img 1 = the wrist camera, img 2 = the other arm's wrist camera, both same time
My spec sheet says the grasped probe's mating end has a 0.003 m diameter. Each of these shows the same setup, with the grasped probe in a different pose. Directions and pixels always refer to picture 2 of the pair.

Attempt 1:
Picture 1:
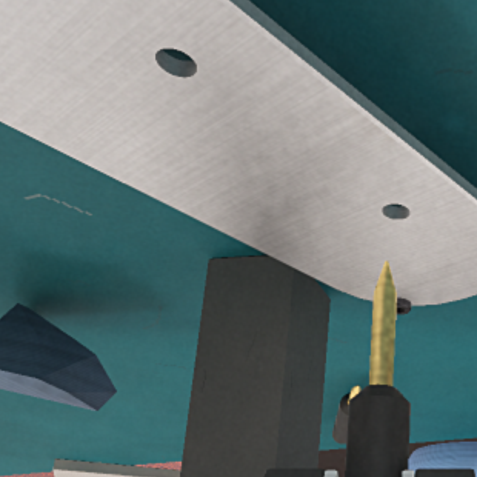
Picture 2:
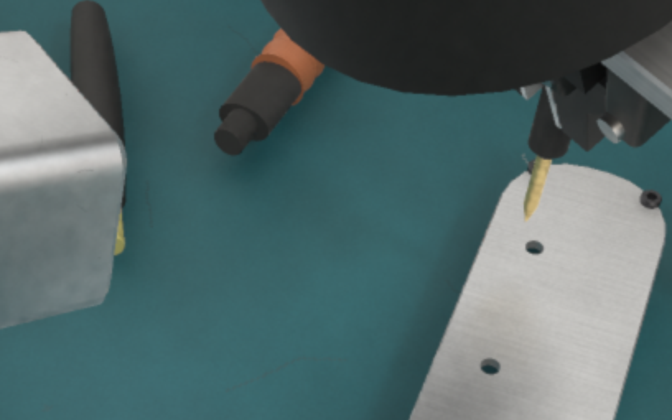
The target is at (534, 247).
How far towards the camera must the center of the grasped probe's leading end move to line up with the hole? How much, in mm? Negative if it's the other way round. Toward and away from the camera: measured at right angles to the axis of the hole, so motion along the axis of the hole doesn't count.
-3.7
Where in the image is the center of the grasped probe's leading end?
(525, 221)
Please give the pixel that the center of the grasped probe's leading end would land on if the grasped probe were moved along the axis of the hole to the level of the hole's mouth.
(517, 257)
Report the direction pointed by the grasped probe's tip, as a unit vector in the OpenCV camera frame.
[-0.09, 0.56, 0.83]

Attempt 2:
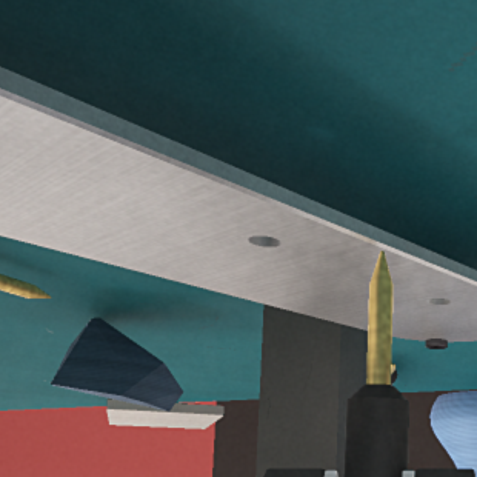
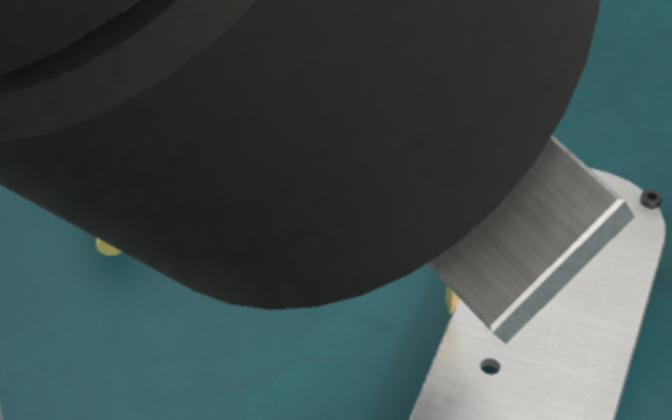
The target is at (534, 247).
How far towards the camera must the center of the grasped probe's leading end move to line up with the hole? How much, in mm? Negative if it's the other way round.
-22.5
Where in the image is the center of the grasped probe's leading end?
(450, 313)
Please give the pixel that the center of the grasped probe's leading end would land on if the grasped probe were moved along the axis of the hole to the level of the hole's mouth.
(449, 315)
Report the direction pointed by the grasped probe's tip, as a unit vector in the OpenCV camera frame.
[-0.04, 0.53, 0.85]

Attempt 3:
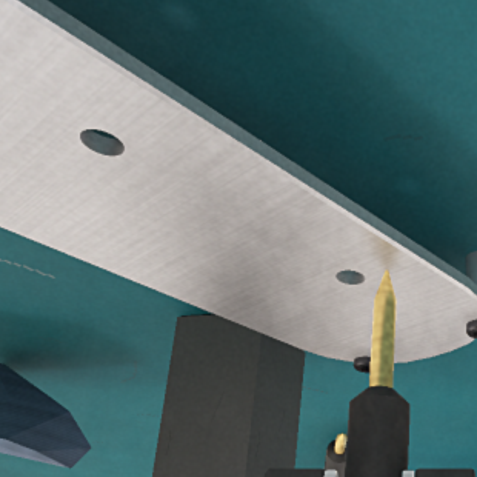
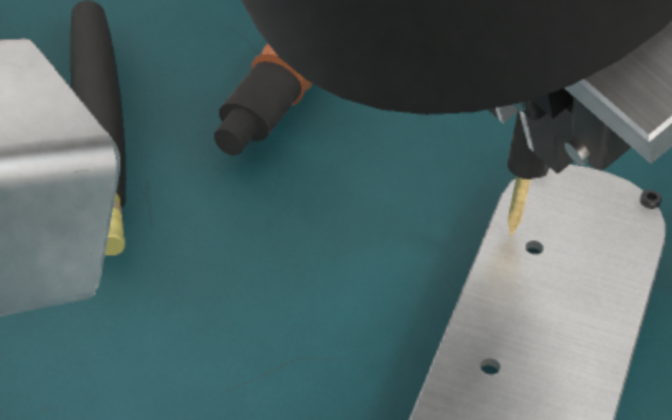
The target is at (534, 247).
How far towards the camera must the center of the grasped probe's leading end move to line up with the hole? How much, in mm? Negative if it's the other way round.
2.0
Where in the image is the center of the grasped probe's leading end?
(511, 235)
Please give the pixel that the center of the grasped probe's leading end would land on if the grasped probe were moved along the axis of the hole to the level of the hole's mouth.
(510, 235)
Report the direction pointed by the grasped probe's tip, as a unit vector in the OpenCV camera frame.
[-0.05, 0.54, 0.84]

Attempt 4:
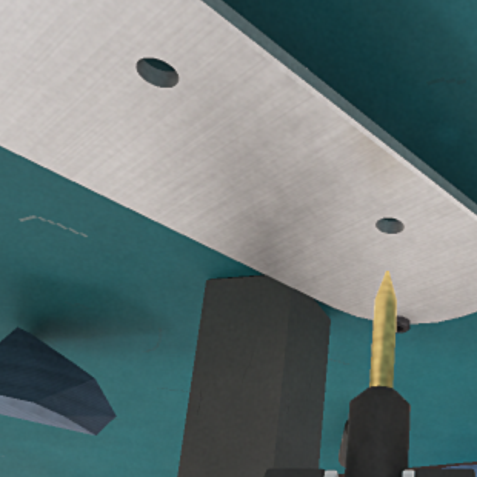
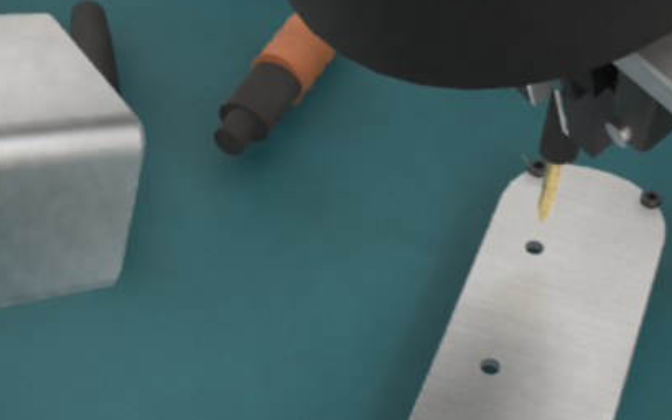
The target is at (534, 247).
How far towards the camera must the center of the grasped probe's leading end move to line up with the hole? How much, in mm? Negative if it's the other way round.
0.0
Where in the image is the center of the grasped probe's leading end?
(540, 223)
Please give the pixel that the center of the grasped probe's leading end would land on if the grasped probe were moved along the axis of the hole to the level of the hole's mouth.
(534, 247)
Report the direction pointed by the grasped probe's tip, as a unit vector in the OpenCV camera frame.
[-0.04, 0.53, 0.85]

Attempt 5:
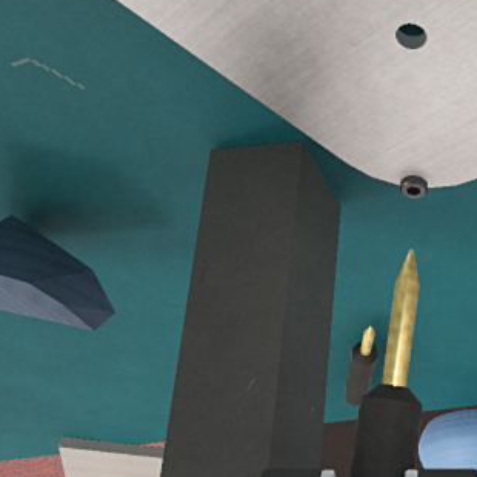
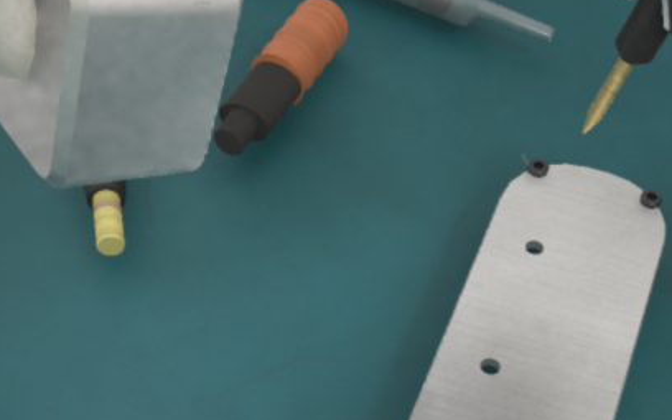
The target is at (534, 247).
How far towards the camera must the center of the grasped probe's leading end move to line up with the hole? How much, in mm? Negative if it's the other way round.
5.1
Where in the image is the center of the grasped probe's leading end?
(583, 133)
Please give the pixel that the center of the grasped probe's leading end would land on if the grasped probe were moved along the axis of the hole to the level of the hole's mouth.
(556, 234)
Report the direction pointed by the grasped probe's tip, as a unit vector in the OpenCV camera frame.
[-0.32, 0.54, 0.78]
